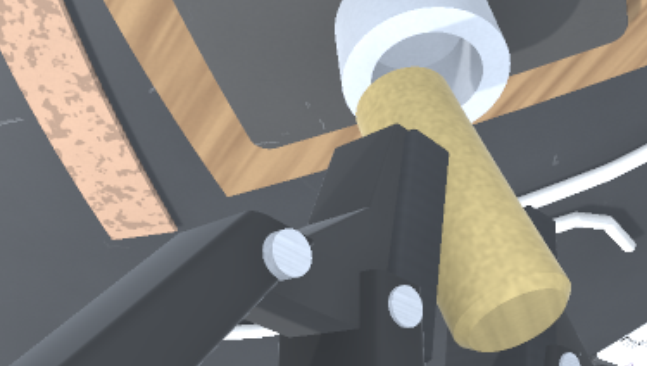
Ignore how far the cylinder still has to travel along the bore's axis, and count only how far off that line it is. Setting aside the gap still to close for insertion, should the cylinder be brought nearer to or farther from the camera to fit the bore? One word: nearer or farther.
farther

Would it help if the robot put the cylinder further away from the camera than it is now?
Yes

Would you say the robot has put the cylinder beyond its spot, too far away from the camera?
No

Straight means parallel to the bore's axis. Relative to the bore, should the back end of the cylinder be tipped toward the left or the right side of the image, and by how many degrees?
Toward the left side, 9 degrees

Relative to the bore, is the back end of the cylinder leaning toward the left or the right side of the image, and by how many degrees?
Toward the right side, 9 degrees

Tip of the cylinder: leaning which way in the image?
Left

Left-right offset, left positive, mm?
5.2 mm

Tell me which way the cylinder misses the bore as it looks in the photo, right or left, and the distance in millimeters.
Left, 5.2 millimeters

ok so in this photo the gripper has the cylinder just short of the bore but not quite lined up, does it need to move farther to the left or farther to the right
farther to the right
